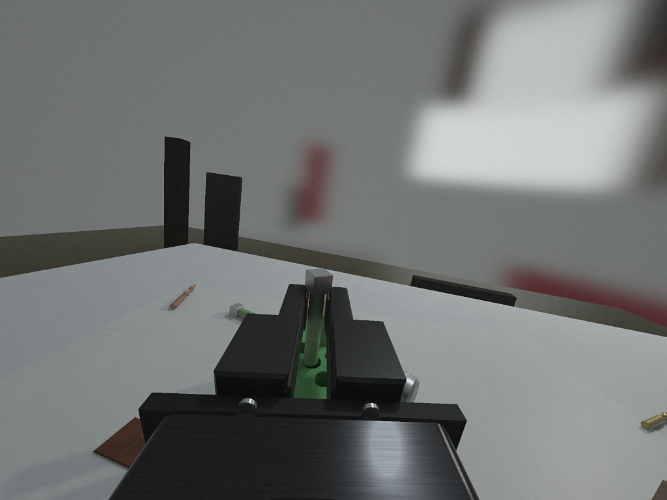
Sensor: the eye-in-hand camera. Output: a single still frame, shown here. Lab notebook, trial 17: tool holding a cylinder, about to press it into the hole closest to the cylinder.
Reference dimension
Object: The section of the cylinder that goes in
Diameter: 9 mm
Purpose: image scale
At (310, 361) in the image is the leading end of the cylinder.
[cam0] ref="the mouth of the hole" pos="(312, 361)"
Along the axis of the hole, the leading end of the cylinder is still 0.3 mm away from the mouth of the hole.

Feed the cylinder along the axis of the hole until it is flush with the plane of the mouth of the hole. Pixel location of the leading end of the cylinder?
(310, 361)

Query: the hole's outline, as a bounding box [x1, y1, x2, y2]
[303, 355, 320, 368]

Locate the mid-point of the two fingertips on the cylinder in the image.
(317, 299)

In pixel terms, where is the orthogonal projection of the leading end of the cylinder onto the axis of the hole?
(312, 361)

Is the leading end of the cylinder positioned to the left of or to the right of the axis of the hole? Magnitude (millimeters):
left, 1.1 mm

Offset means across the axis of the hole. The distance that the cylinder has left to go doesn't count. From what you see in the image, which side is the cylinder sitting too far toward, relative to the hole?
The left

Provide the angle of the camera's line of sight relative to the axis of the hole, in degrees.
50°

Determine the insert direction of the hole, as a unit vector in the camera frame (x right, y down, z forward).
[-0.09, 0.97, 0.23]

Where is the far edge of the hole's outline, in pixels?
(312, 355)

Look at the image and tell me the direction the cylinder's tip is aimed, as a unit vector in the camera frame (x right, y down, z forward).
[-0.11, 0.96, 0.25]
